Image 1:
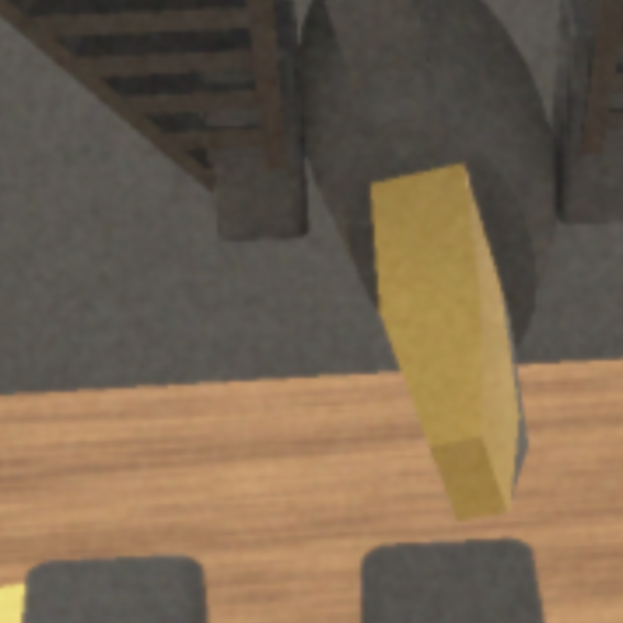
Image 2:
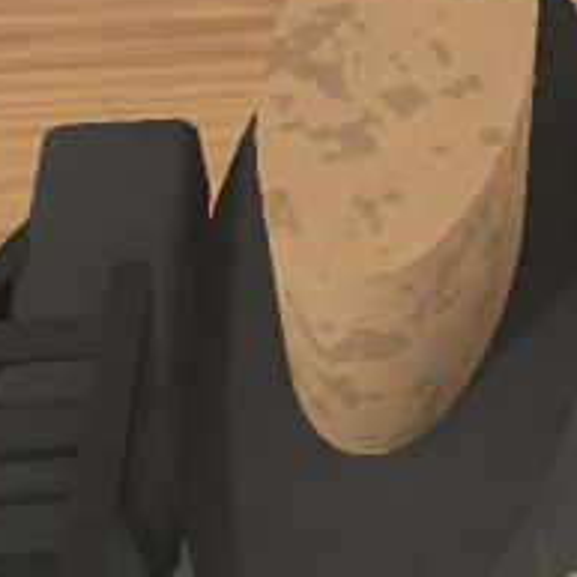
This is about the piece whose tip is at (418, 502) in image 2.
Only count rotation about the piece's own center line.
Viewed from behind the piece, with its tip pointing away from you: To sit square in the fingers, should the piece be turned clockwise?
No
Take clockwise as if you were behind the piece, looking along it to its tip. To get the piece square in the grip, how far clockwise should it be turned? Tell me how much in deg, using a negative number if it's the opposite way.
-13
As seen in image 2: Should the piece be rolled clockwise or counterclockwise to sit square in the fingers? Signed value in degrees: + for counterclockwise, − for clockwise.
13
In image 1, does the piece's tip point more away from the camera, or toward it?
Toward
